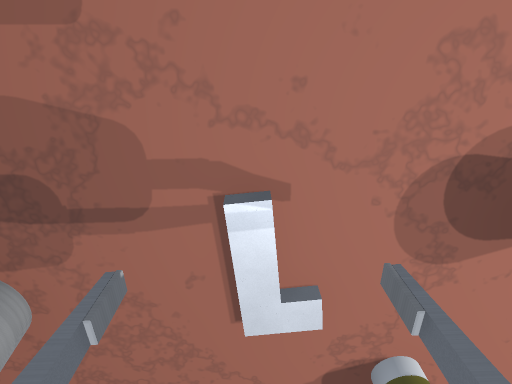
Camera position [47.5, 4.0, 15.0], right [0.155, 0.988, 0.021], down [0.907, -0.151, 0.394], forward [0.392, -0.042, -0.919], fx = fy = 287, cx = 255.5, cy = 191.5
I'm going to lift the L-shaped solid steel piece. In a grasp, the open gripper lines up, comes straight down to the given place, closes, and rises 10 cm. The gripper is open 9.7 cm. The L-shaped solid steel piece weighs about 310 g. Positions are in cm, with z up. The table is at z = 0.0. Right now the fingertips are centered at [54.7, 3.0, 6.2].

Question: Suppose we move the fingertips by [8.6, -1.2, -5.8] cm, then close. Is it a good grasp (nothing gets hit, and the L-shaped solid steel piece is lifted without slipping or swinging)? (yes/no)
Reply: yes
